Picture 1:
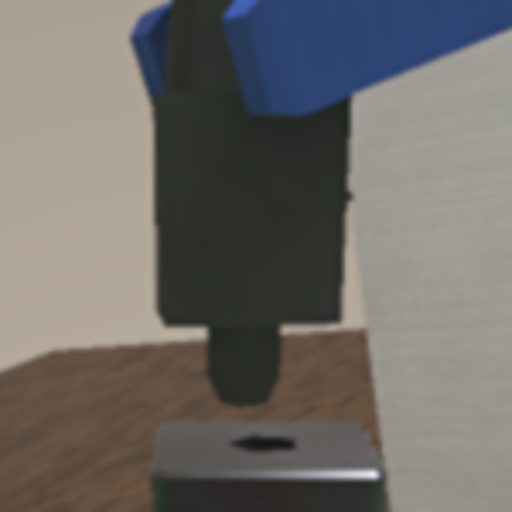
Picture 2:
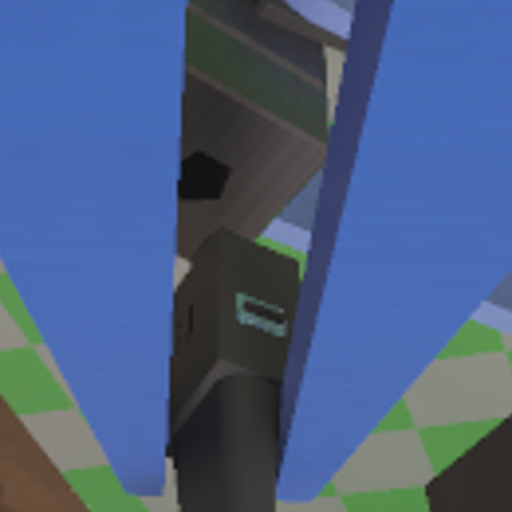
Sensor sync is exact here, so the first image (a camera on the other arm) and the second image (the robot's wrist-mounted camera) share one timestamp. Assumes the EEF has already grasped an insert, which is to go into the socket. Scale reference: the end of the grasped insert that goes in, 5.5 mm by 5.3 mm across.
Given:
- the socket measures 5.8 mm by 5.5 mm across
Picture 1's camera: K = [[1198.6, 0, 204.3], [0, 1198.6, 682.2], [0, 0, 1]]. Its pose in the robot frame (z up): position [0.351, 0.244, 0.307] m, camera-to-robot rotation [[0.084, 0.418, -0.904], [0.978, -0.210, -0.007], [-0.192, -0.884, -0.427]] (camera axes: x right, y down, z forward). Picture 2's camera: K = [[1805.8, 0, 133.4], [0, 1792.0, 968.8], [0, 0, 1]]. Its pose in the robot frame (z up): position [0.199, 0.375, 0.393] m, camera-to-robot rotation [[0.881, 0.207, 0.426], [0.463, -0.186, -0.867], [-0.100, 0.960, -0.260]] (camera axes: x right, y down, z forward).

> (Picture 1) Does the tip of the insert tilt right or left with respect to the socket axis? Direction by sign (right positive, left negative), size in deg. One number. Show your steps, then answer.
Tip at [244, 402]
10 mm back along its center line: [246, 261]
If it were straight, that would be at [246, 261]
The difference has a component of 0.0 px right
At about 14.02 px/mm, that's 0.0 / 14.02 = 0.0 mm
Its back end leans asin(0.0 / 10) = 0° that way
Final answer: 0
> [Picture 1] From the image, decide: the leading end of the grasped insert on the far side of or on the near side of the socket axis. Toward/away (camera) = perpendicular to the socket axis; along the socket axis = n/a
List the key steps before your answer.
Picture 1: tip at [244, 402], socket at [264, 443]
Picture 2: tip at [222, 243], socket at [199, 178]
Let g be the gap along the axis, d the offset away from picture 1's camera, and s the offset to the right in picture 1
s ≈ -1.6 mm
In picture 1 it looks 3.0 mm out along the axis: 0.97 g + 0.23 d = 3.0
In picture 2 it looks 2.1 mm across the axis (right is positive): -0.79 d + 0.61 s = 2.1
Solving: g = 4.0 mm, d = -3.9 mm
Final answer: near side
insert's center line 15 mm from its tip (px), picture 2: [225, 370]
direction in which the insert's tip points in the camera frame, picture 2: [0.01, -0.91, 0.42]
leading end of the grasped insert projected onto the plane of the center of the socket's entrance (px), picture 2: [222, 210]
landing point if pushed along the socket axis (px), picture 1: [243, 455]
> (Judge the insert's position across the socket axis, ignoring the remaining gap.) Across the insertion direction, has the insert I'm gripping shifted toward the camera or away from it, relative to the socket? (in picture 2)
It has shifted away from the camera.
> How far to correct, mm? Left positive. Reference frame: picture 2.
2.1 mm
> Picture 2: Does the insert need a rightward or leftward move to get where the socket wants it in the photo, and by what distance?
Leftward, 2.1 mm
